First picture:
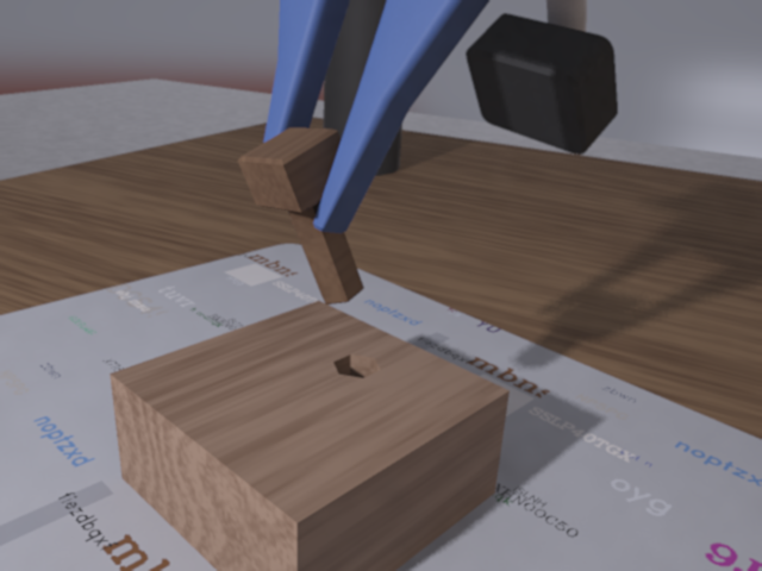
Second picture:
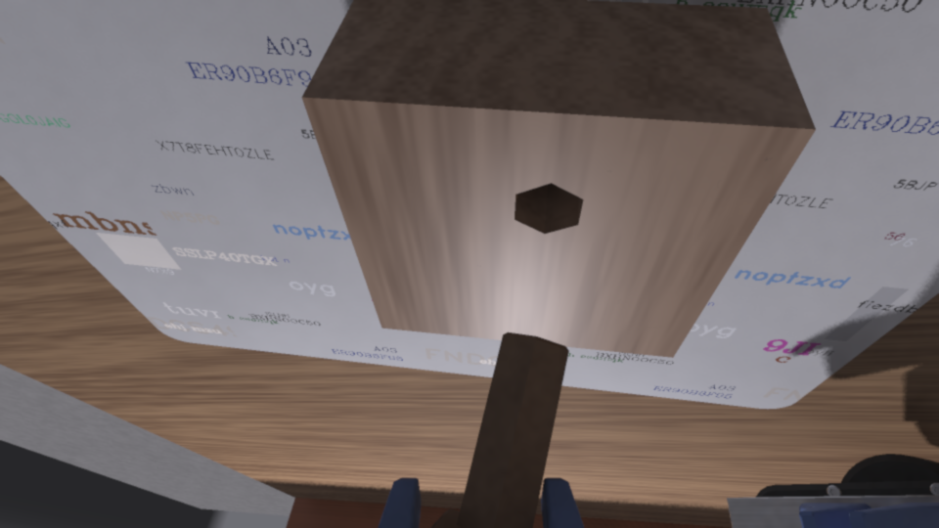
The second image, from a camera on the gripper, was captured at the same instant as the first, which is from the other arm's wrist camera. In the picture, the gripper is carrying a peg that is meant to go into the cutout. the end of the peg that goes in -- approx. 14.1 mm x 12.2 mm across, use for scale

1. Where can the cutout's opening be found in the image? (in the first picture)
[356, 365]
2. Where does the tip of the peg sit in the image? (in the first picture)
[343, 292]
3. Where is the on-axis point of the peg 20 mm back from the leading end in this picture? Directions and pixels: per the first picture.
[321, 235]
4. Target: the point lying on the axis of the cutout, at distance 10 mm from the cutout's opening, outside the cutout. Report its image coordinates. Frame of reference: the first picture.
[358, 337]
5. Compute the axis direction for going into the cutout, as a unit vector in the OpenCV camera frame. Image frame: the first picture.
[-0.05, 0.92, 0.39]
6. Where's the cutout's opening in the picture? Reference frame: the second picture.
[547, 209]
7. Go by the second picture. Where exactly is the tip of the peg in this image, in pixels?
[536, 341]
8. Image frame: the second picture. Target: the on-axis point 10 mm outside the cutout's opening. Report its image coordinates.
[545, 247]
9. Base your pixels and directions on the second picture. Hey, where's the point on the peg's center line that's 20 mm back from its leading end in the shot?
[511, 451]
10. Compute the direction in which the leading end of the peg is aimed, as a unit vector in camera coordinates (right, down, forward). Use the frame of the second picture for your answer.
[0.25, -0.93, 0.28]
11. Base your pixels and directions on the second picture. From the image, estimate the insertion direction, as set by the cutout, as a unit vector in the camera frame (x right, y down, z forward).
[0.12, -0.80, 0.59]
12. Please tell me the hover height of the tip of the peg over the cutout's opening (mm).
27.2 mm
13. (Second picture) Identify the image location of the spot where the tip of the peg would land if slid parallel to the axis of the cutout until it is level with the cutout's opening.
[543, 230]
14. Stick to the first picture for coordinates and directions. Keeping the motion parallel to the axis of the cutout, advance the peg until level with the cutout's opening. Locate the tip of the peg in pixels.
[340, 372]
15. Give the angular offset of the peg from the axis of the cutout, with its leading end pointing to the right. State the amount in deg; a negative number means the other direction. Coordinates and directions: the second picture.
9
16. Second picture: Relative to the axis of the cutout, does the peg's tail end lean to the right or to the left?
left
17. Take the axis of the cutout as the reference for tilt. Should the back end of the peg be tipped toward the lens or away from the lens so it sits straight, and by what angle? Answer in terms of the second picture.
Toward the lens, 19°
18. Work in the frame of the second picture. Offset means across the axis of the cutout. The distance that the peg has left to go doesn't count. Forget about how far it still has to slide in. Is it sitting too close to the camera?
No
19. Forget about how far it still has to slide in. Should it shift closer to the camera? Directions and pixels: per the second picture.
Yes
